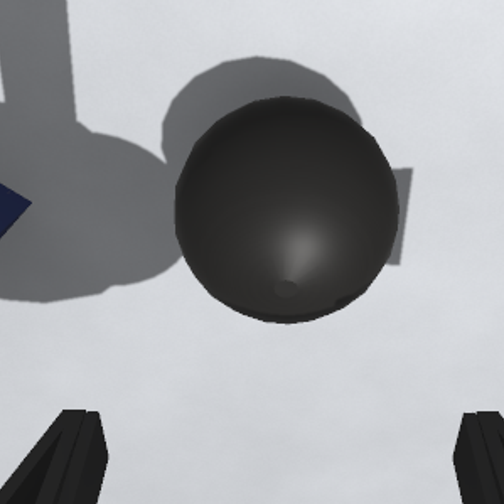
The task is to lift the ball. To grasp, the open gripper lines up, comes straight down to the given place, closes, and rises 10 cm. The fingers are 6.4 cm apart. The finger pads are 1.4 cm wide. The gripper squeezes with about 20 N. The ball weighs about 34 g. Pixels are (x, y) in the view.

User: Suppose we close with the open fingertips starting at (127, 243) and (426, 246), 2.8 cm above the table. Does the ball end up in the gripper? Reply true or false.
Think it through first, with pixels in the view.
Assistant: Way in: clear.
The fingers overlap it by 2.0 cm from their tips.
Width at the pads: 4.6 cm
Once gripped, the pads press on it about 10° from head-on.
Weight: about 34 g
Center of mass: (286, 207), 0.7 cm horizontally from the middle of where it's gripped
The pads can hold that.
Answer: true
